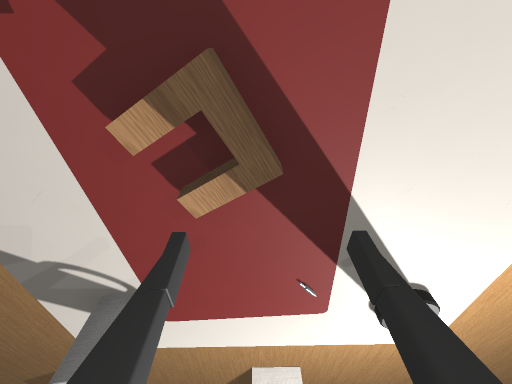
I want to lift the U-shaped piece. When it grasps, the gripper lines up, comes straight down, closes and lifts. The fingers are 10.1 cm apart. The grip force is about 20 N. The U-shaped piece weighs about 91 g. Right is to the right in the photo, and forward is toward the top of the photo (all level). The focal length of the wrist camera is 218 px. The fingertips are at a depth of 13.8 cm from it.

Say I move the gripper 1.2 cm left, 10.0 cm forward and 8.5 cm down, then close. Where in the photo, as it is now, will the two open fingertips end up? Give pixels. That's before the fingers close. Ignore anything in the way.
(177, 50) and (321, 50)

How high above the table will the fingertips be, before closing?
0.7 cm

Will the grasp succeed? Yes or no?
No

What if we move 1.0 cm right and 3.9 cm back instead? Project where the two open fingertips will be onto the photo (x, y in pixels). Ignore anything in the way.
(212, 279) and (349, 278)

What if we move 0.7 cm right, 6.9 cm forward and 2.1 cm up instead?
(163, 152) and (430, 151)

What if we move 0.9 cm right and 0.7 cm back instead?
(205, 249) and (360, 247)

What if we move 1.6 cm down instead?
(194, 224) and (340, 222)
